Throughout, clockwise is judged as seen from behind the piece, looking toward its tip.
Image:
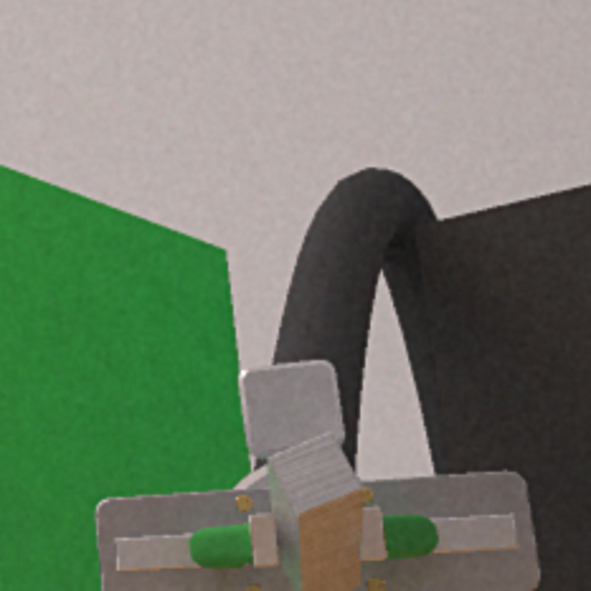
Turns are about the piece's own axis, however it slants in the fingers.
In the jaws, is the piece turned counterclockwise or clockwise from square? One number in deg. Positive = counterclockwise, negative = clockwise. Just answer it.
-20
